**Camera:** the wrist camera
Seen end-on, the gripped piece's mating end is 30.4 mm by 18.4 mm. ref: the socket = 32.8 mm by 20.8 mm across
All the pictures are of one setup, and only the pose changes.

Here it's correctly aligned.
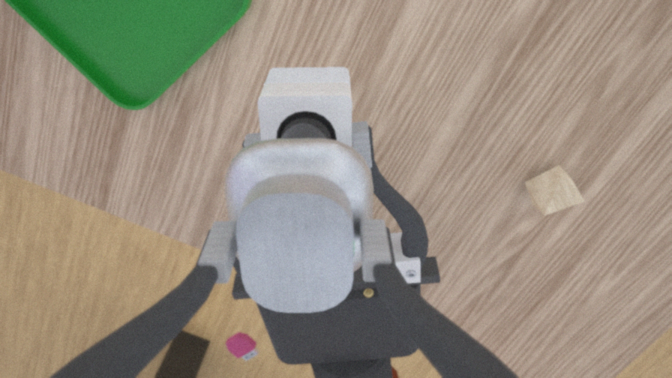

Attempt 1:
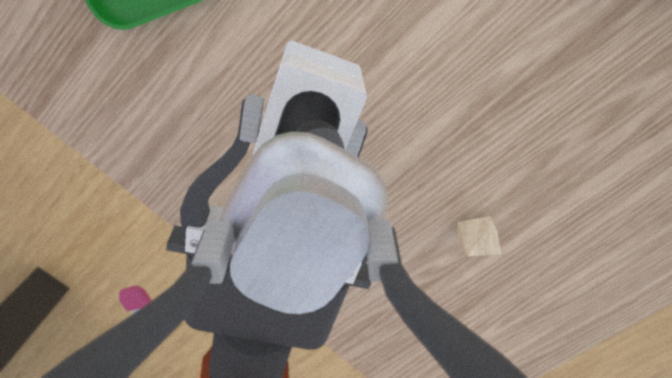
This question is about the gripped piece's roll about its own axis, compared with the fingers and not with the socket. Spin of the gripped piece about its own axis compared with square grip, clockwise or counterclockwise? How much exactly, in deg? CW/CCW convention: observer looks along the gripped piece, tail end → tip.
Clockwise, 31.5°

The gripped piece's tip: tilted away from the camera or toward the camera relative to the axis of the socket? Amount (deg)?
Away, 0.2°

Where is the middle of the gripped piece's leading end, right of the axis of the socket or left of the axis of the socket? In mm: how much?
Right, 1.5 mm

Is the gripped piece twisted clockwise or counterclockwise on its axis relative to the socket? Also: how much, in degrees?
Clockwise, 10.6°

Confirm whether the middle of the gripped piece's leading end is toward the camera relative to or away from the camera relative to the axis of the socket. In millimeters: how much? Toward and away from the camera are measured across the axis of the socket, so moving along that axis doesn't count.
Away, 5.1 mm

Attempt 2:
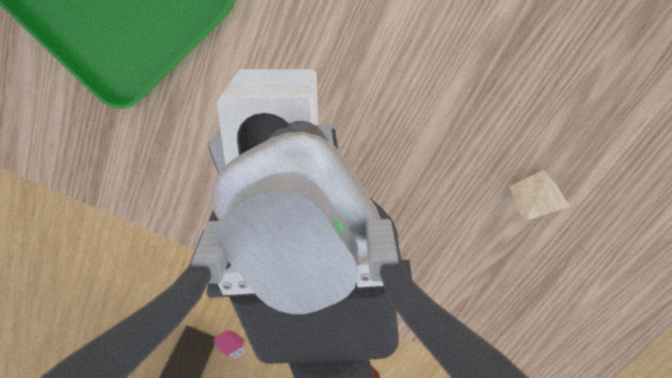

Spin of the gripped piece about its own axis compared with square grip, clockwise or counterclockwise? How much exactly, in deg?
Counterclockwise, 29.6°

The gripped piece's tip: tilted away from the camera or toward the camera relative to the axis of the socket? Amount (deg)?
Away, 0.1°

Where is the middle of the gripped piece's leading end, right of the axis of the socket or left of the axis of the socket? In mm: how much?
Right, 15.5 mm

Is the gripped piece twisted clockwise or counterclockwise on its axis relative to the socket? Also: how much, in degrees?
Counterclockwise, 29.6°

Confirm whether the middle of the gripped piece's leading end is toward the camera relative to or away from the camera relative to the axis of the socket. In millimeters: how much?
Toward, 5.1 mm

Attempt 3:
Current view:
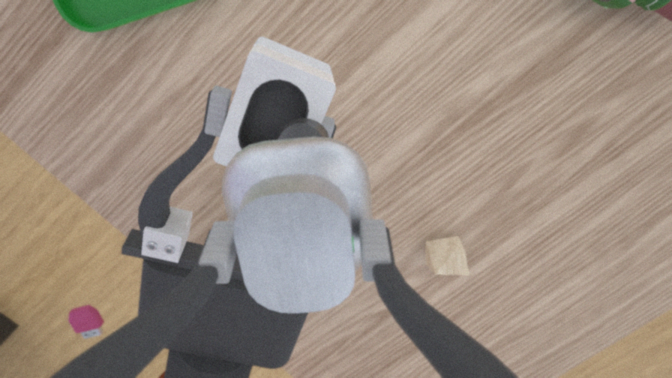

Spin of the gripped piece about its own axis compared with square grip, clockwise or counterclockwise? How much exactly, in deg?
Counterclockwise, 4.6°

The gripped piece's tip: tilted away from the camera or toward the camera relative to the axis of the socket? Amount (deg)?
Toward, 5.0°

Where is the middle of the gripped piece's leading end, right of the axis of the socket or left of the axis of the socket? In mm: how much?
Right, 13.4 mm

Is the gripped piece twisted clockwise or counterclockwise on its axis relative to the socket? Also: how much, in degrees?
Counterclockwise, 28.6°

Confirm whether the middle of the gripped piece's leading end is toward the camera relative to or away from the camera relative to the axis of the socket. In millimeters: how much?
Away, 8.9 mm
